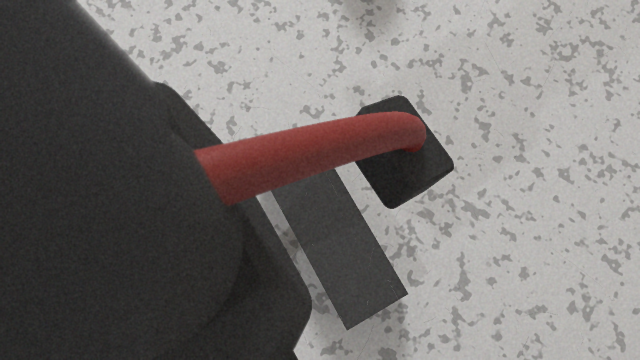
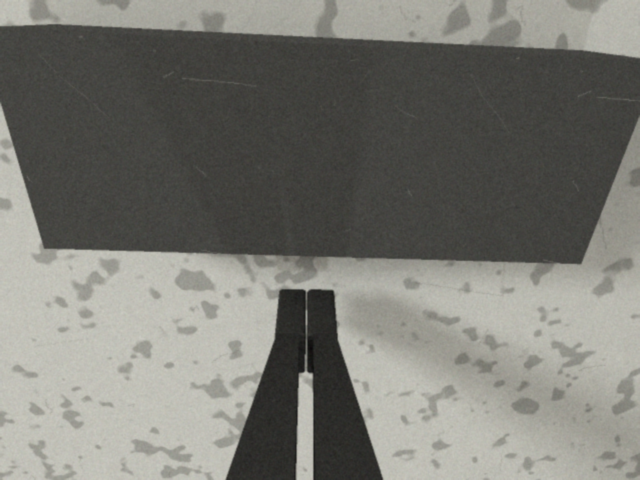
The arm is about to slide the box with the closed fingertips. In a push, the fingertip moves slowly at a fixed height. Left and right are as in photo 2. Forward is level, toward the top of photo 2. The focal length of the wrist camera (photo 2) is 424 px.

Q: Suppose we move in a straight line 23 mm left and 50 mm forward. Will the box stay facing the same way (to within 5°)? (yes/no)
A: no
